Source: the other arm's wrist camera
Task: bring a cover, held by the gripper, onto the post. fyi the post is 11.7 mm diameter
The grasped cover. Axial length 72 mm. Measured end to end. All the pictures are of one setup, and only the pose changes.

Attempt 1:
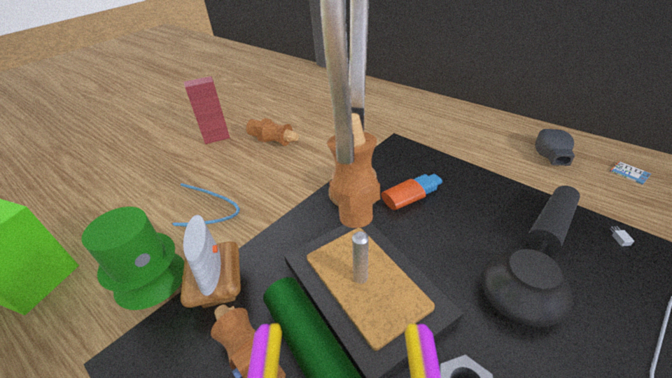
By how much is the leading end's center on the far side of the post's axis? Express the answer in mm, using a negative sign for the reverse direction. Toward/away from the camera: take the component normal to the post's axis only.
+1.1
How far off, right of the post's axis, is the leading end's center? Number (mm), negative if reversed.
-2.8

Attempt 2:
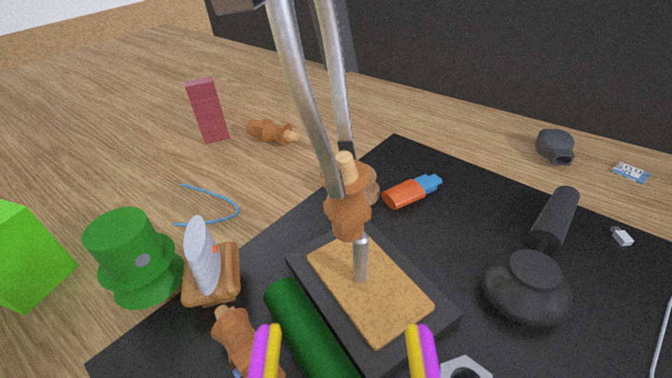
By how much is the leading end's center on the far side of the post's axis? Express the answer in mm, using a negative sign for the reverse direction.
+4.5
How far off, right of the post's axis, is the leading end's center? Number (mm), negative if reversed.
-8.6

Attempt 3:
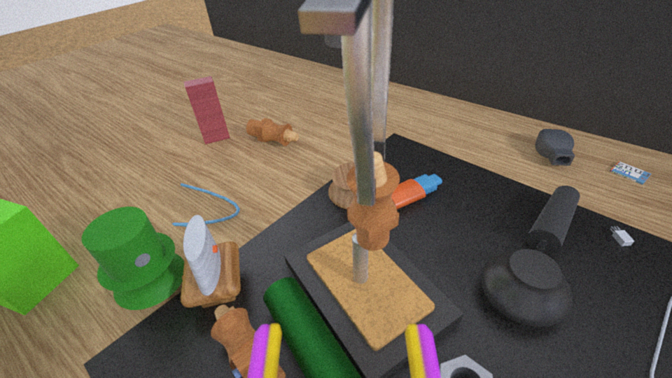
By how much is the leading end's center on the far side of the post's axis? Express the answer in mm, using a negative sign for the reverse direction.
-7.1
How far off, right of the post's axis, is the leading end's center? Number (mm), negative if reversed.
+8.4

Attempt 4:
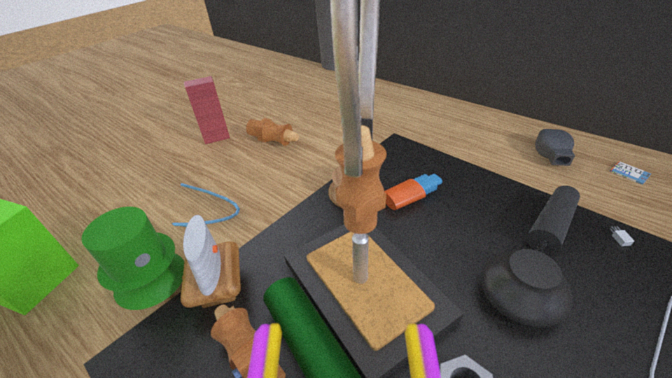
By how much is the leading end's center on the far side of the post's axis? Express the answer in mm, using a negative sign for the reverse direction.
0.0
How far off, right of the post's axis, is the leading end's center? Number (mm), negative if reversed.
0.0

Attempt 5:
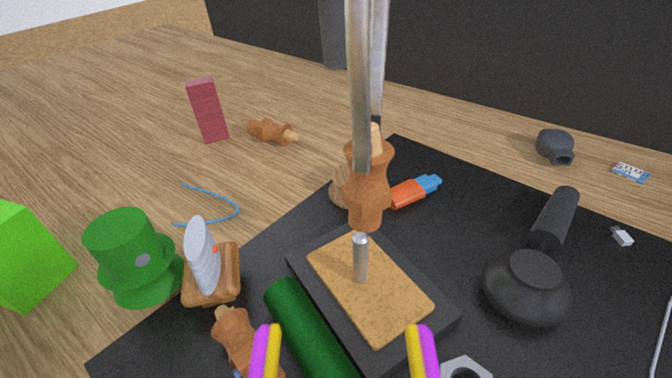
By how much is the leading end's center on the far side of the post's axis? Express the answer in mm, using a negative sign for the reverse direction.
-0.5
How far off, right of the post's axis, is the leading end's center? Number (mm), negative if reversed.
+2.9

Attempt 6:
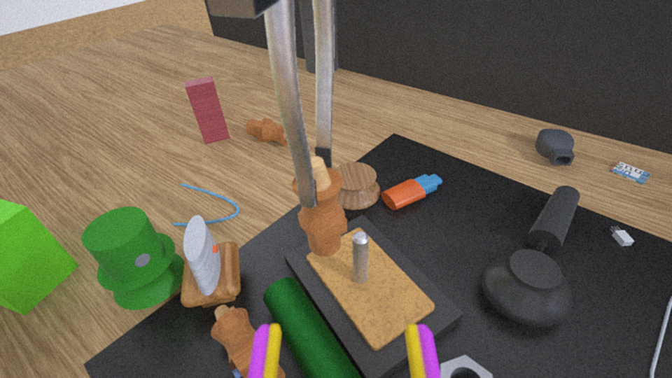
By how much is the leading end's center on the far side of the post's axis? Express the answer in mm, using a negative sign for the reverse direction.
-7.2
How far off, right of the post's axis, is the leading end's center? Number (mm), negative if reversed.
-24.8

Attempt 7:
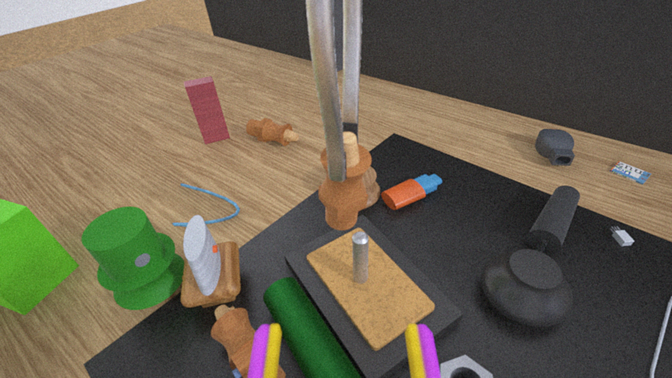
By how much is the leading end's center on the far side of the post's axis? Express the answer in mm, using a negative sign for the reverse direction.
+6.0
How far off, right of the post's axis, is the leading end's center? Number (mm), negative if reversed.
-13.2

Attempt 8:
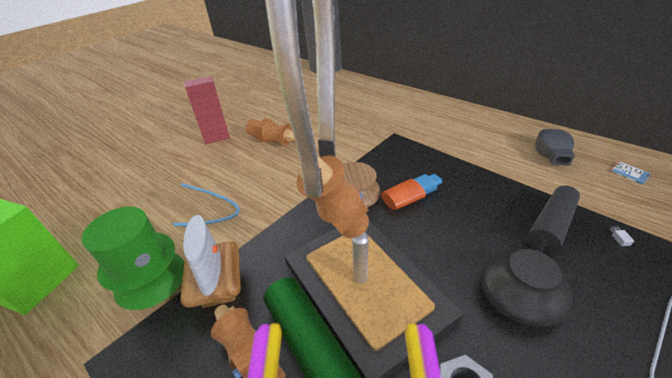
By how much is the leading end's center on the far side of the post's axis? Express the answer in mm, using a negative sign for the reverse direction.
+1.1
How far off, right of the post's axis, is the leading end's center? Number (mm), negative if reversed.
-4.7
